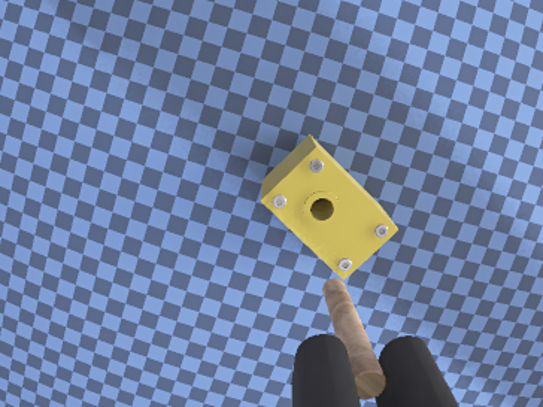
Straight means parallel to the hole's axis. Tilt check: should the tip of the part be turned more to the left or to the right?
right

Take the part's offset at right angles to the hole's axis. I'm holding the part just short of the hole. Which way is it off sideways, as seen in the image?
Left.

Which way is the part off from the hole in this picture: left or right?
left

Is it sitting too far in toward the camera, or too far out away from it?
Too far out away from it

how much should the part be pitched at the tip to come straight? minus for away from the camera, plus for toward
+4°
